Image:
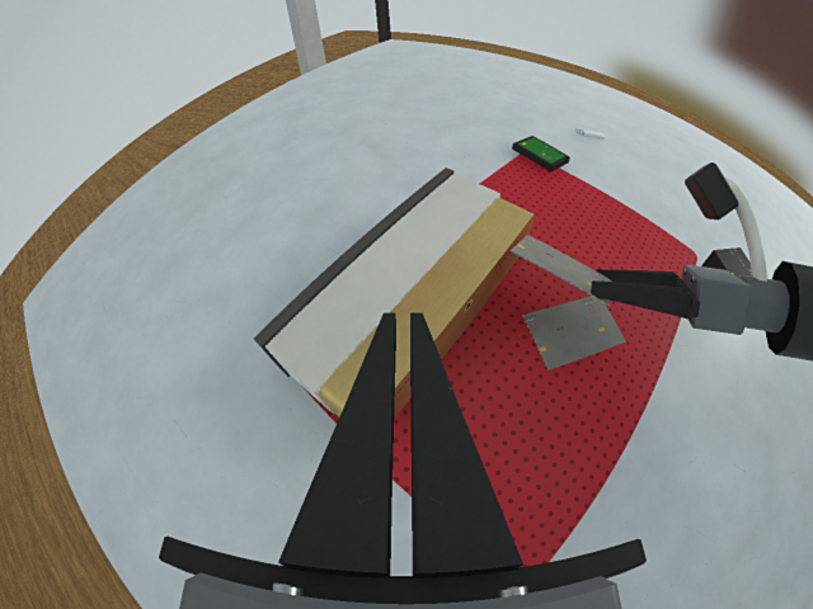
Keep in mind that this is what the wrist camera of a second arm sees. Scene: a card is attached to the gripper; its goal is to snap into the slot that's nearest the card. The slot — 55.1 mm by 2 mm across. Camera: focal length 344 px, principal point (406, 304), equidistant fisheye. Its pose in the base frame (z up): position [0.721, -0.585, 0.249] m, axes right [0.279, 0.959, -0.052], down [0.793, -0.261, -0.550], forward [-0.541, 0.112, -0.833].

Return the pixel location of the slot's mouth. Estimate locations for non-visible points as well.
(513, 247)

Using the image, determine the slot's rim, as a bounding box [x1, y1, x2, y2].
[498, 228, 527, 267]

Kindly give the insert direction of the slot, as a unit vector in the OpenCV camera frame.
[-0.79, -0.49, 0.37]

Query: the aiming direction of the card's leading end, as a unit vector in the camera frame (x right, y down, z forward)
[-0.81, -0.48, 0.34]

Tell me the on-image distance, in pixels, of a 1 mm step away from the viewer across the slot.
0.2

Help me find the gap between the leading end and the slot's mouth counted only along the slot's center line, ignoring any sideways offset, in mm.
3.3 mm

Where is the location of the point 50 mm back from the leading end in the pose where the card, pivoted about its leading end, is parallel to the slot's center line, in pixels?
(572, 271)

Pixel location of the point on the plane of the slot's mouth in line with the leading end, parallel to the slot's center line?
(516, 240)

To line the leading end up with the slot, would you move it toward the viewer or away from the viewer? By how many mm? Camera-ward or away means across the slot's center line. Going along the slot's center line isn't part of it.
Hard to tell from this view: somewhere between 6.0 mm toward and 17.0 mm away. I'd look again from closer, or from another side.

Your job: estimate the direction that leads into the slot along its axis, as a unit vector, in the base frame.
[-0.81, -0.58, 0.00]

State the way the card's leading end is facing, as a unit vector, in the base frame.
[-0.79, -0.61, 0.03]

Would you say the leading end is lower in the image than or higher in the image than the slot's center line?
Higher

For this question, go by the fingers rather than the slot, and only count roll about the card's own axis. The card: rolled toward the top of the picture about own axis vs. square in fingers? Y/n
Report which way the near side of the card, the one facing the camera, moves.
No

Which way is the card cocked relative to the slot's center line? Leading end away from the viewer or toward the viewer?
Toward

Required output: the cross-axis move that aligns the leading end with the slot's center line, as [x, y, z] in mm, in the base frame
[1.1, -1.6, -6.6]

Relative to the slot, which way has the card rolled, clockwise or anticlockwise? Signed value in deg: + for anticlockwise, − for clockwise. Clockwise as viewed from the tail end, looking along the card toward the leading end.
-25.4
